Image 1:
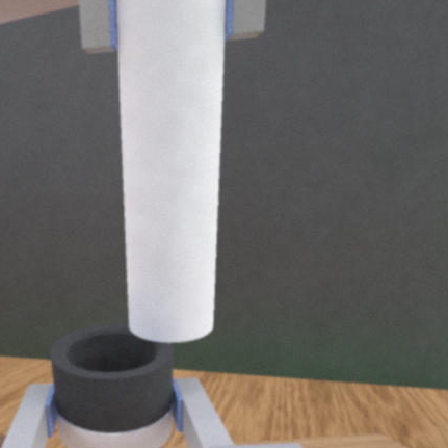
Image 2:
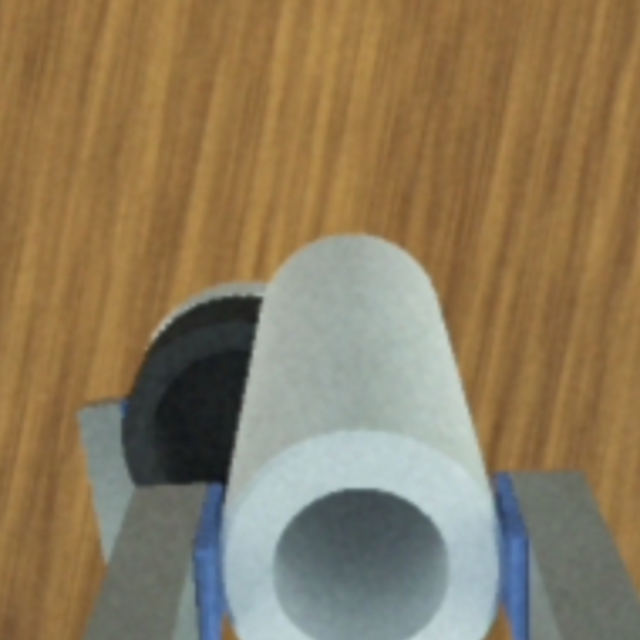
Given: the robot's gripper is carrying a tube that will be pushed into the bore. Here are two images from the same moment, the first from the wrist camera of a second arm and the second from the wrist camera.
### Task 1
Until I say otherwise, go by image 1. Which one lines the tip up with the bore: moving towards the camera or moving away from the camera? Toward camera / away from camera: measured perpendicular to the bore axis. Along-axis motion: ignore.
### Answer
Towards
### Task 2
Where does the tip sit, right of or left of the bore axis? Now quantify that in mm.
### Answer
17.7 mm right
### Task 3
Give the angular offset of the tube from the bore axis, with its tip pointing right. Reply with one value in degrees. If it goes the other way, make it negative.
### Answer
+1
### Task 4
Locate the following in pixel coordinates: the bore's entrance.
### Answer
(111, 348)
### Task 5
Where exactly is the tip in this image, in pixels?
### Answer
(170, 324)
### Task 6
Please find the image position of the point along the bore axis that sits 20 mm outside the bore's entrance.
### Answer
(108, 281)
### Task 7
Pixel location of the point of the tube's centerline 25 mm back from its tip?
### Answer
(170, 246)
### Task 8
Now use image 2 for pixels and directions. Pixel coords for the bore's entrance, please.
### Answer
(240, 437)
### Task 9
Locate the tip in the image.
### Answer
(349, 321)
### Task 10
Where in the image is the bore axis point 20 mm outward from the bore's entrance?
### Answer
(234, 485)
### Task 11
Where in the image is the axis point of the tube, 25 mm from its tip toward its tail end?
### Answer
(352, 370)
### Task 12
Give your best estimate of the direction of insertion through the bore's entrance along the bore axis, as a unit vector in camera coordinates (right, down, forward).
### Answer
[-0.01, -0.26, 0.96]
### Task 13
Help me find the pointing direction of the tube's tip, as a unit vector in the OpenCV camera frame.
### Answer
[0.01, -0.26, 0.96]
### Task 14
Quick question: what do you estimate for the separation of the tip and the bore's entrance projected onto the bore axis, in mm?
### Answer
0.3
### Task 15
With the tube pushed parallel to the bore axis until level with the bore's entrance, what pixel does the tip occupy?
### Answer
(349, 320)
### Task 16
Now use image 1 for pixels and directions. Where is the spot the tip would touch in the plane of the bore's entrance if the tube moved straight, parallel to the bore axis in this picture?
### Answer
(170, 325)
